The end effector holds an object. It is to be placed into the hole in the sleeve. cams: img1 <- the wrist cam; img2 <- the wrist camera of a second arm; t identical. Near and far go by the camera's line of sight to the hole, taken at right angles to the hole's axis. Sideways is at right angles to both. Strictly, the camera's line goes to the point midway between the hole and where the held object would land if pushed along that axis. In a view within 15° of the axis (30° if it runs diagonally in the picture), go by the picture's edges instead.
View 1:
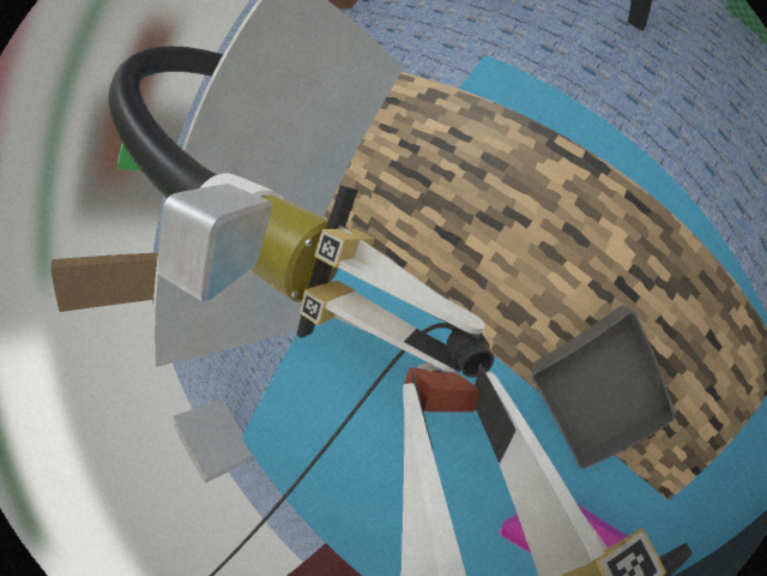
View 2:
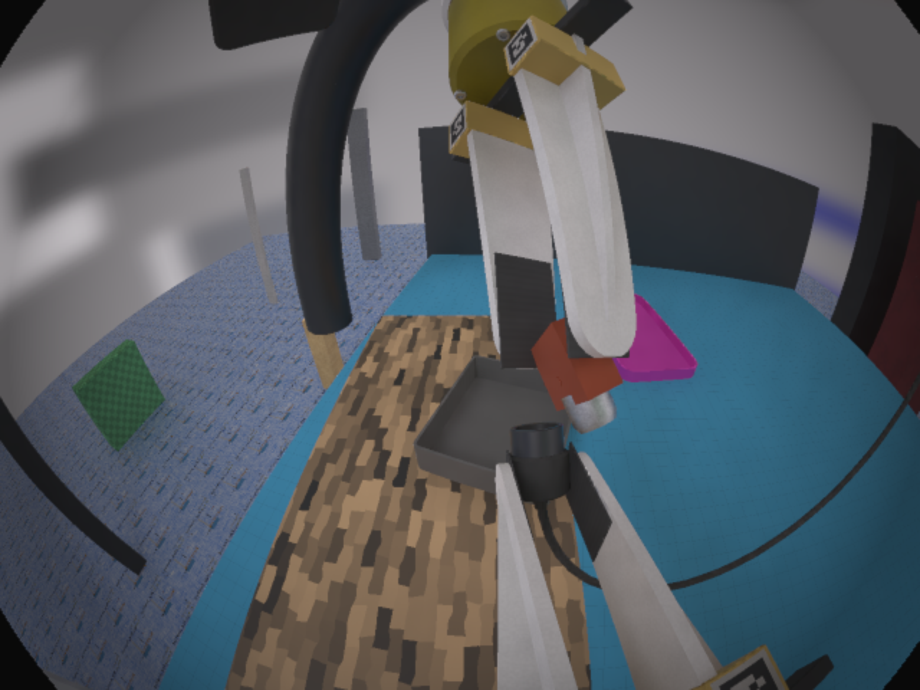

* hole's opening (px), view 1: (478, 364)
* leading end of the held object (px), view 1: (423, 373)
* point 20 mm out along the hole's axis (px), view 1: (493, 390)
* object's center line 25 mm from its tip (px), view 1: (450, 397)
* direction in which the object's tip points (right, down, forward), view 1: [-0.36, -0.13, 0.92]
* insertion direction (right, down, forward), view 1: [-0.11, -0.37, 0.92]
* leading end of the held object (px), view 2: (598, 425)
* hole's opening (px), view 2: (536, 426)
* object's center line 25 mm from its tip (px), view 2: (560, 342)
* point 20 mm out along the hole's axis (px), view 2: (531, 367)
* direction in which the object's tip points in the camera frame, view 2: [0.38, 0.88, -0.26]
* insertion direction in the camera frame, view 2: [0.08, 0.99, -0.13]
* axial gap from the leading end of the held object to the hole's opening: 2.0 mm
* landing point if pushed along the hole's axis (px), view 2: (598, 432)
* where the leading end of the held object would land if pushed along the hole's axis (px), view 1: (422, 371)

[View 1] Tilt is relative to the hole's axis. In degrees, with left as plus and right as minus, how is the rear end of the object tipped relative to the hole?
-19.3°

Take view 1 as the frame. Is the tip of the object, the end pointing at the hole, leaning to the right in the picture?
No

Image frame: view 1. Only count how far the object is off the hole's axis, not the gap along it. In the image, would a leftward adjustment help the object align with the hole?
No

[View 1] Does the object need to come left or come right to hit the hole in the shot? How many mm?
Right, 26.7 mm

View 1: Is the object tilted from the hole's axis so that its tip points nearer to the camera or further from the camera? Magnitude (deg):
further, 5.8°

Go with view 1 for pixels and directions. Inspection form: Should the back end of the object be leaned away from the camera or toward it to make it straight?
The back end should be leaned 5.8° away from the camera.
